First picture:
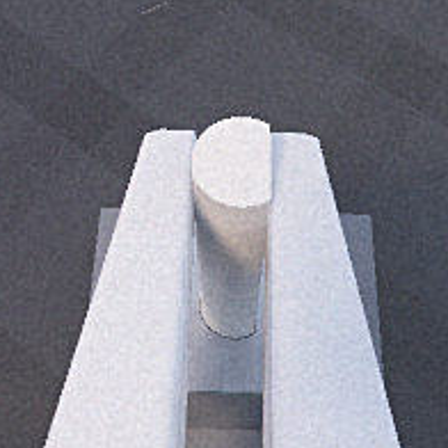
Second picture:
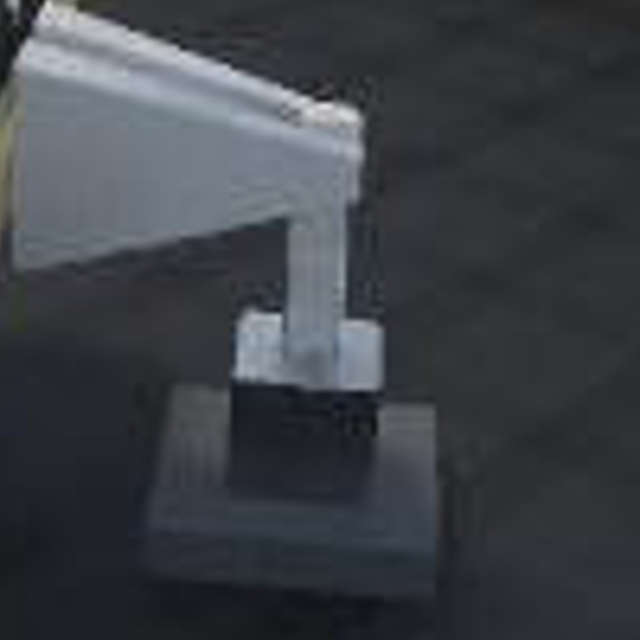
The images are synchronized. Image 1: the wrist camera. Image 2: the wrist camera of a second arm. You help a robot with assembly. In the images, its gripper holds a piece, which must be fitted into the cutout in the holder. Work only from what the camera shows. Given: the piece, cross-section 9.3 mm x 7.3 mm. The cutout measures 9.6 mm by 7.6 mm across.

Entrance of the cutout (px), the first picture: (235, 302)
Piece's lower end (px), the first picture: (234, 302)
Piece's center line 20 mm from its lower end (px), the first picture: (237, 243)
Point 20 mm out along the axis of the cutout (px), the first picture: (237, 244)
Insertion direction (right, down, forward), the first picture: [-0.01, 0.56, 0.83]
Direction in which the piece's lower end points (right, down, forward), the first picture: [-0.01, 0.56, 0.83]
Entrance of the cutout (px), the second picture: (309, 348)
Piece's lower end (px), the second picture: (309, 347)
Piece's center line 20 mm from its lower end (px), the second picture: (319, 233)
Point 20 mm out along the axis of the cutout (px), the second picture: (319, 234)
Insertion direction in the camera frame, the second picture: [-0.03, 0.84, 0.54]
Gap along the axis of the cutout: 0.2 mm
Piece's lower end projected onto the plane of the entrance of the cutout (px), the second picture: (308, 348)
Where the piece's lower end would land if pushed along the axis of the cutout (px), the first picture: (234, 302)

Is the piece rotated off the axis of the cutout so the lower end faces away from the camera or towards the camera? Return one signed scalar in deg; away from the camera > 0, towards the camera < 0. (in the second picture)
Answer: 0

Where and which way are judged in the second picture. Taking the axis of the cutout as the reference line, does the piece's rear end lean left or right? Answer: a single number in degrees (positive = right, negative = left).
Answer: 0

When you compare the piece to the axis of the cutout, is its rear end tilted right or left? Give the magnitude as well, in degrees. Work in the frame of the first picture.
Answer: 0°

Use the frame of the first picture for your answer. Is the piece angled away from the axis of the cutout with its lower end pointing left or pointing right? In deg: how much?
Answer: 0°
